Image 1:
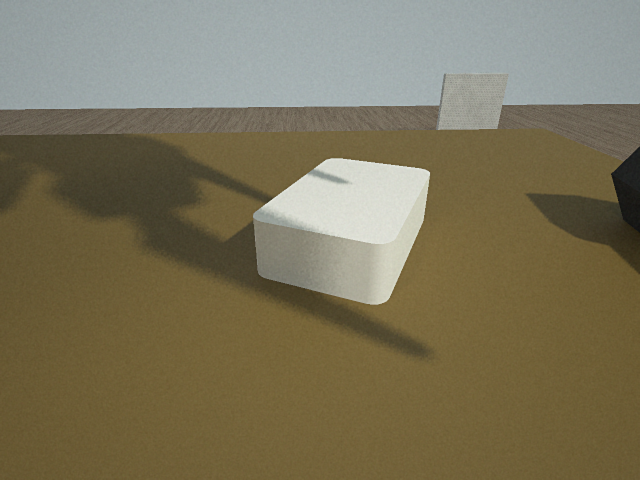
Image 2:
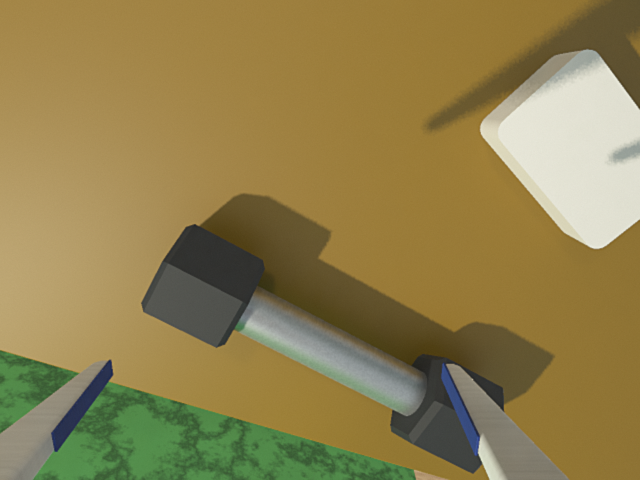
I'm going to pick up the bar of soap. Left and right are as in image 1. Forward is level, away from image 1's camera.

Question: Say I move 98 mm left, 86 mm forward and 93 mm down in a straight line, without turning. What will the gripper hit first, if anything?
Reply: Nothing
